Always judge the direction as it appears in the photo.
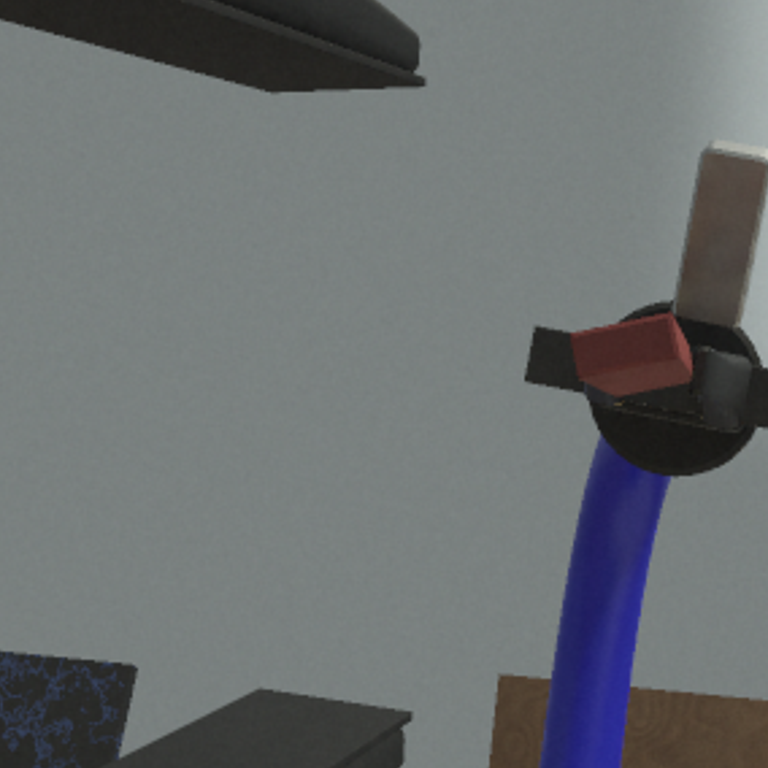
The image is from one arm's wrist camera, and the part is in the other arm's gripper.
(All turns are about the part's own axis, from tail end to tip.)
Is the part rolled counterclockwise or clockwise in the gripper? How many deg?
Counterclockwise, 22°
